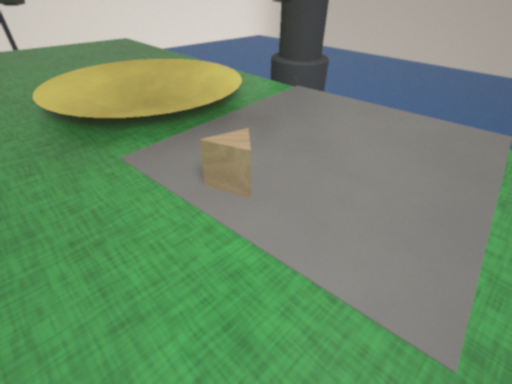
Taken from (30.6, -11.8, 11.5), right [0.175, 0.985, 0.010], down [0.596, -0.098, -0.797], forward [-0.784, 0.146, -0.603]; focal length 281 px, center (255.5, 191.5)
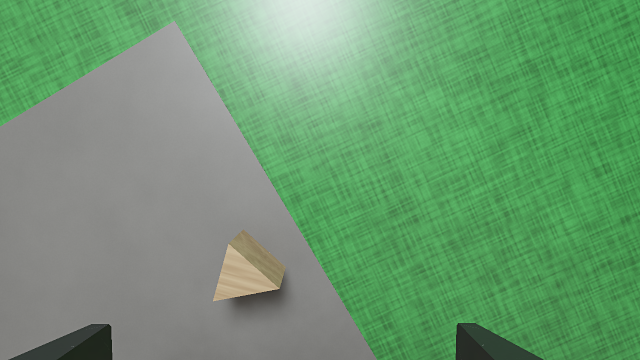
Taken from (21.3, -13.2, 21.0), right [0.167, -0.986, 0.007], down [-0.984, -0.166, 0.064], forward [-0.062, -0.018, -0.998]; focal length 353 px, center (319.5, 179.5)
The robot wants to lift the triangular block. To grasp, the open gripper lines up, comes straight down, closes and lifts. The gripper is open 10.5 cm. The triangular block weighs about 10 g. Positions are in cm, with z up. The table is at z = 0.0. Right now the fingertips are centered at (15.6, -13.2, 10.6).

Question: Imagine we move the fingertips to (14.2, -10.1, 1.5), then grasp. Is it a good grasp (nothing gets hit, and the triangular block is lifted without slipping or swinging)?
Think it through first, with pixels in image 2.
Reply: Open fingertips: (148, 272) and (335, 272)
Their height above the table: 1.5 cm
Way in: clear.
The fingers overlap it by 2.0 cm from their tips.
Width at the pads: 3.3 cm
Once gripped, the pads press on it head-on.
Weight: about 10 g
Center of mass: (247, 267), 0.6 cm horizontally from the middle of where it's gripped
The pads can hold that.
Answer: Yes.

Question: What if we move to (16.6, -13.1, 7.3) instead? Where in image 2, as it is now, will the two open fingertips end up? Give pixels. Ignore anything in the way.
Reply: (163, 274) and (427, 273)

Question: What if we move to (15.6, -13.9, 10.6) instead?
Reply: (135, 347) and (479, 346)

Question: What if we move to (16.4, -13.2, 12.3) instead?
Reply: (76, 348) and (488, 347)

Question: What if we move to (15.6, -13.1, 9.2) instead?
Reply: (134, 321) and (438, 320)

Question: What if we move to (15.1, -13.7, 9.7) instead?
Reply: (142, 344) and (459, 343)

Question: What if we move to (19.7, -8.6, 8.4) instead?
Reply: (35, 180) and (330, 180)

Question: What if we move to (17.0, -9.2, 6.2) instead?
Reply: (81, 242) and (329, 241)
